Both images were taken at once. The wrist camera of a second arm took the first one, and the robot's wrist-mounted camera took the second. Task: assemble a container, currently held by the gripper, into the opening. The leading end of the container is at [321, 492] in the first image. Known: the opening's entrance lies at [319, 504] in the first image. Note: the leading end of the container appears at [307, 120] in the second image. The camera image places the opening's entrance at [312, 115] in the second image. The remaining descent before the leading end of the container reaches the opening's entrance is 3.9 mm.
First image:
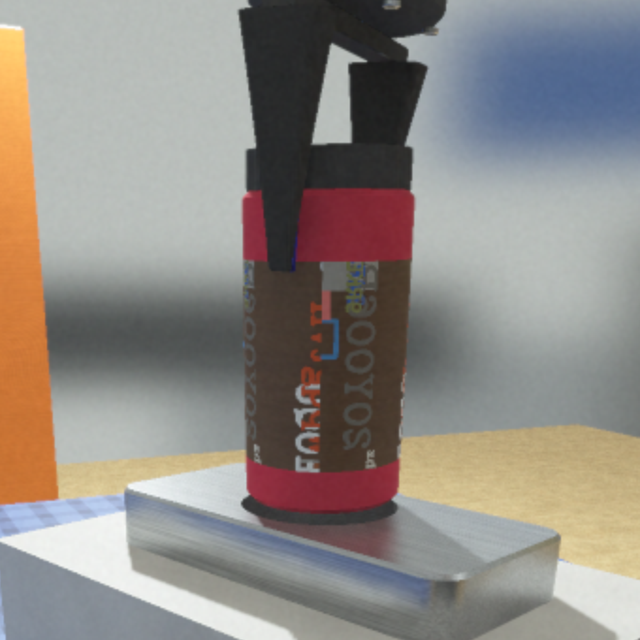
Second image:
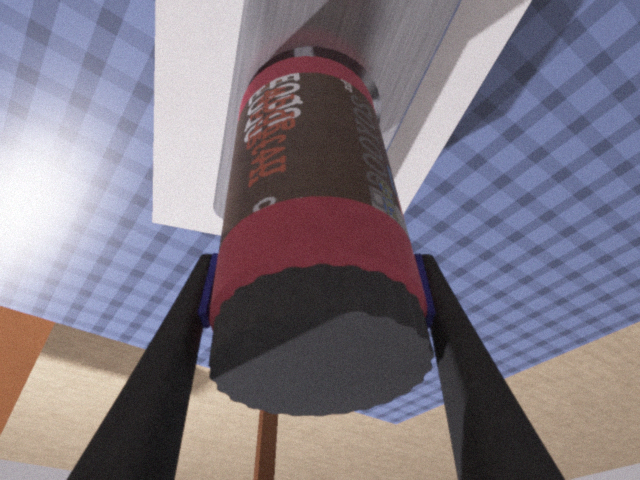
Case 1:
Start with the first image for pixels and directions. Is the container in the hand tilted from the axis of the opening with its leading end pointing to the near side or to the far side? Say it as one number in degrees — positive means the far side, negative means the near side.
3
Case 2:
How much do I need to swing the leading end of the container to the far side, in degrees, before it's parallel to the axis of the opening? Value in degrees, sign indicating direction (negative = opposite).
-3
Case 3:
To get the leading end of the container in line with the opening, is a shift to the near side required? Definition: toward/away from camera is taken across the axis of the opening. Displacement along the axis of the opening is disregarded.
yes
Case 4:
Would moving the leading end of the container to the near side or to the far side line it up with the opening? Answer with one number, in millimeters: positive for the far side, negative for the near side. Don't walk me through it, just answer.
-2.1
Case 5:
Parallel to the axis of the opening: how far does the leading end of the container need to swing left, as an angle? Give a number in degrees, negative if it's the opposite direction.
1
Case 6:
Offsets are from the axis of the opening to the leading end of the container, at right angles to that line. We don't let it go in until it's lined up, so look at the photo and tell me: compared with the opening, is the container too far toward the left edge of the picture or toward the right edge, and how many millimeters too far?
Toward the right edge, 0.8 mm
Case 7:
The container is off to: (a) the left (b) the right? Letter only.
b
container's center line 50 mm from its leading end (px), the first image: [324, 354]
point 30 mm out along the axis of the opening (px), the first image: [322, 422]
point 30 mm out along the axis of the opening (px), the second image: [312, 157]
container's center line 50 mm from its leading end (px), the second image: [311, 199]
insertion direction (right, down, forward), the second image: [0.00, -0.73, 0.68]
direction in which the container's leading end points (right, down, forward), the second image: [-0.05, -0.73, 0.68]
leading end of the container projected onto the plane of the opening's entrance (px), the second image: [307, 115]
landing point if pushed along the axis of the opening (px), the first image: [321, 502]
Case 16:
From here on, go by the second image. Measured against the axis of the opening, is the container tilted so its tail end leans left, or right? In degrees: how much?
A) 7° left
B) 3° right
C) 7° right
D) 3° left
B
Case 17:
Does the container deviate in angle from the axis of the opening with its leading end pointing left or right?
left
